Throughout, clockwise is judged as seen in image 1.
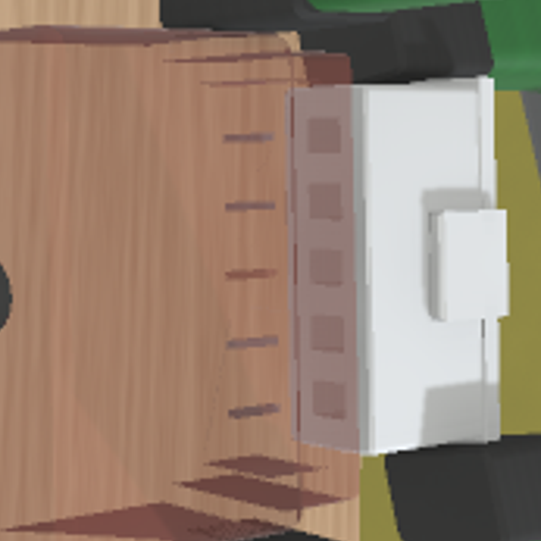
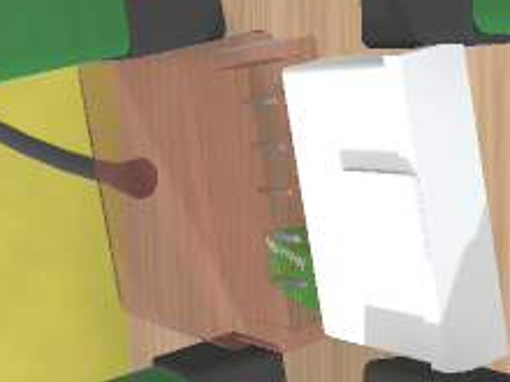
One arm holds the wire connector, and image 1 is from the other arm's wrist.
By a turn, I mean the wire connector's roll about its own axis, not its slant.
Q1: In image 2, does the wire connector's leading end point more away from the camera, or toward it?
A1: Away

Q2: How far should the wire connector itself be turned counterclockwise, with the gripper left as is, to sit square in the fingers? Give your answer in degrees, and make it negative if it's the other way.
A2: +11
